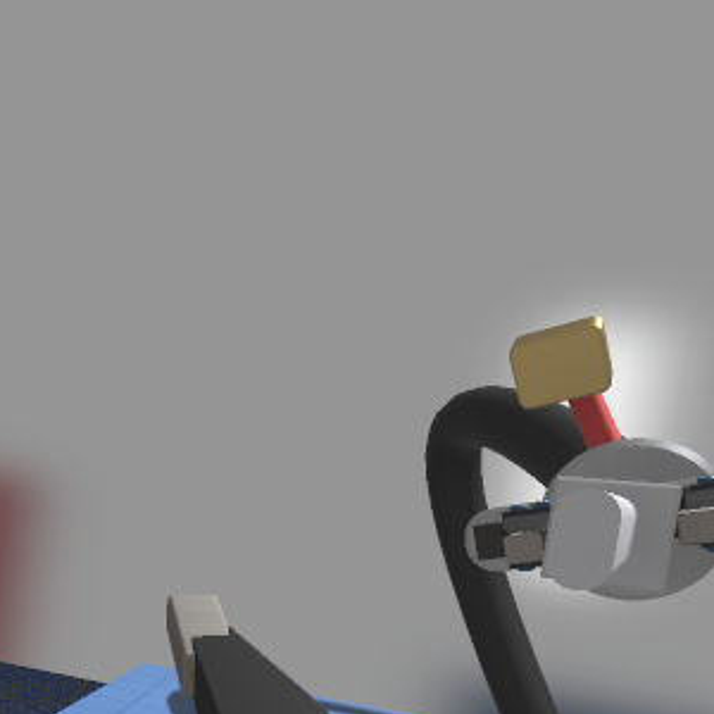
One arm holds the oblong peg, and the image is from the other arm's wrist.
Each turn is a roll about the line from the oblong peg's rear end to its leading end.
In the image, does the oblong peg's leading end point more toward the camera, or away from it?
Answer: Toward

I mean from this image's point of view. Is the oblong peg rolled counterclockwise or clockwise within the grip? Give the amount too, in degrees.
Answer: 16° clockwise
